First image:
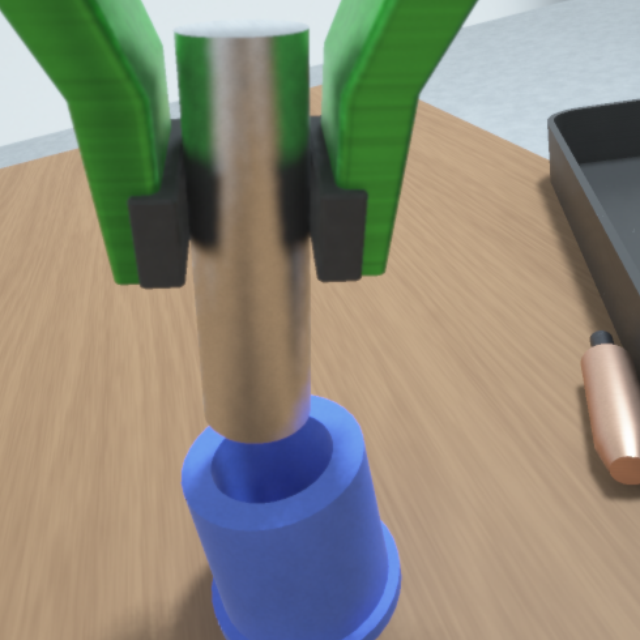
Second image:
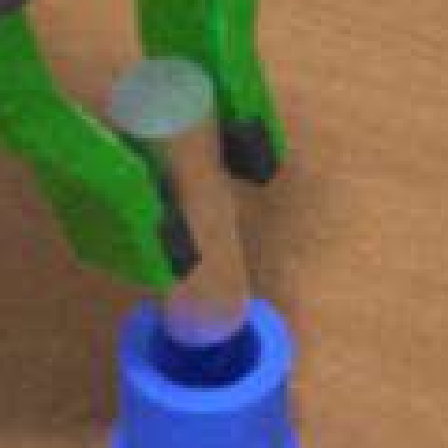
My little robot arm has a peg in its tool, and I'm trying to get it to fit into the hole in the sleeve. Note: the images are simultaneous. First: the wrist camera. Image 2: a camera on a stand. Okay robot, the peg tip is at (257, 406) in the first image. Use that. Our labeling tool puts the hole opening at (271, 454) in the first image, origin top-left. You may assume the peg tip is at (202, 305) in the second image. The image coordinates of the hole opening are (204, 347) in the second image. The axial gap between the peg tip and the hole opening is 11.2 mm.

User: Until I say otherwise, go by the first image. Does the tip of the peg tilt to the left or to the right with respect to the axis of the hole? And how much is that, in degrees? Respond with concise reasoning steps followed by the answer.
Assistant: Tip at (257, 406)
50 mm back along its center line: (245, 122)
If it were straight, that would be at (179, 130)
The difference has a component of 65.6 px to the right
At about 7.0 px/mm, that's 65.6 / 7.0 = 9.4 mm
Its upper end leans asin(9.4 / 50) = 11° that way, so its tip points to the left
Final answer: left, 11°
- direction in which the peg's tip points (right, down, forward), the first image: [0.01, 0.92, 0.40]
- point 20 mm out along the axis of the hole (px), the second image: (205, 274)
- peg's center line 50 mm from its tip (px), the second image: (169, 143)
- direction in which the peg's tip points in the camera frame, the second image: [0.10, 0.66, 0.75]
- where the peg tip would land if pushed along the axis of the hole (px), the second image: (202, 346)
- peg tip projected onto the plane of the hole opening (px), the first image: (271, 456)
